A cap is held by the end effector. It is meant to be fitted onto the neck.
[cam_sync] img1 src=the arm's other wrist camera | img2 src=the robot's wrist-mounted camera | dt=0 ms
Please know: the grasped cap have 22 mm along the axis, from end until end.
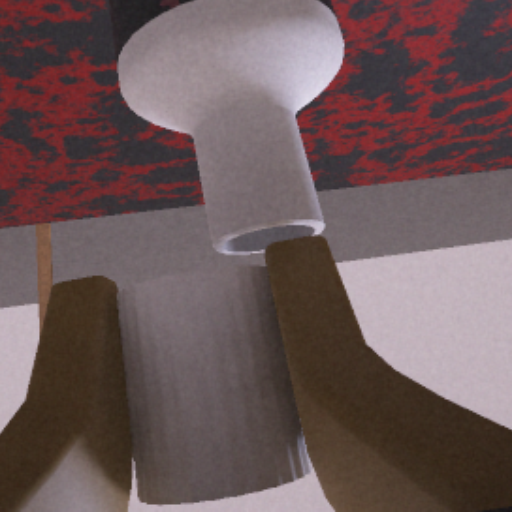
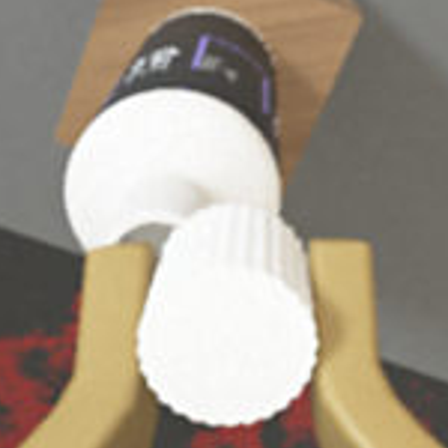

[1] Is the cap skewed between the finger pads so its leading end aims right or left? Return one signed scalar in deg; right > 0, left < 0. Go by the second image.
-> 0
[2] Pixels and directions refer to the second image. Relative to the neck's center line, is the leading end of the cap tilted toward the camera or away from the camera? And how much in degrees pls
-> Away, 3°
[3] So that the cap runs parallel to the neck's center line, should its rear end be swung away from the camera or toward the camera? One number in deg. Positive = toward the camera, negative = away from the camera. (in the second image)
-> -3
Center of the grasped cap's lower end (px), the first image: (193, 282)
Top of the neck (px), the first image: (268, 239)
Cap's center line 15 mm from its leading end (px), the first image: (214, 413)
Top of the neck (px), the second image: (156, 262)
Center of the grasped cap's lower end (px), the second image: (234, 273)
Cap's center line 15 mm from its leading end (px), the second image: (230, 321)
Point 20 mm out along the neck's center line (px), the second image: (137, 333)
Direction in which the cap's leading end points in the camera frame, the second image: [-0.09, -0.32, 0.94]
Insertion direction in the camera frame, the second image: [-0.09, -0.36, 0.93]
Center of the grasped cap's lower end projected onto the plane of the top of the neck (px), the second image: (235, 262)
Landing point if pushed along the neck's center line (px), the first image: (188, 254)
